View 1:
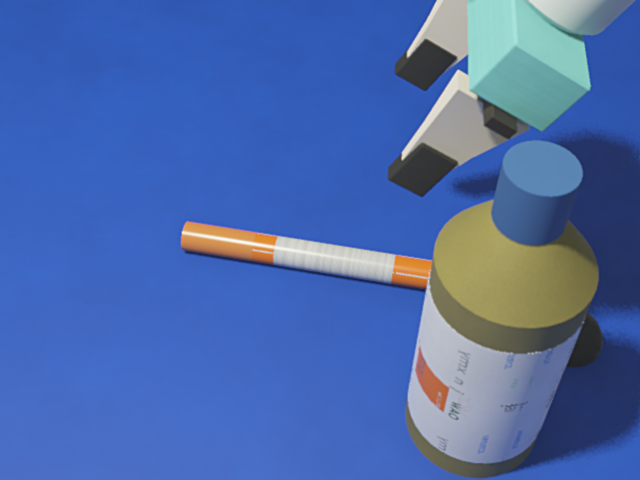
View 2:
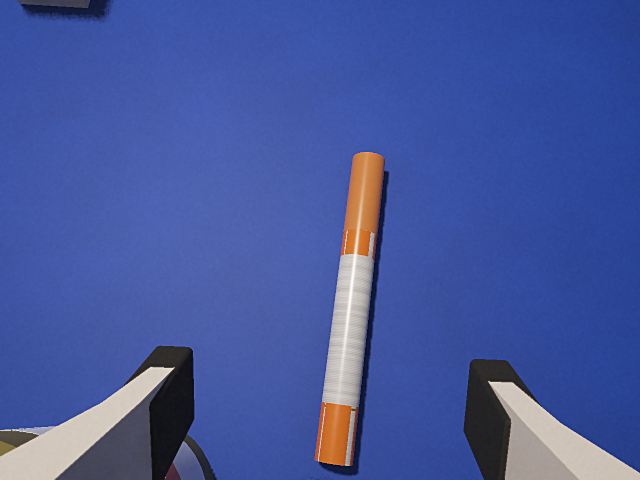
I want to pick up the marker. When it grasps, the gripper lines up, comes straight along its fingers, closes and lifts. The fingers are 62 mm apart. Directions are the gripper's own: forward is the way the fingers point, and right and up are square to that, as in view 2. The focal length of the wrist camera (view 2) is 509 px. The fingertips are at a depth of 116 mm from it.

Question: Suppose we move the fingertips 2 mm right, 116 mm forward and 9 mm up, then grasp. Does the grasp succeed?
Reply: No.
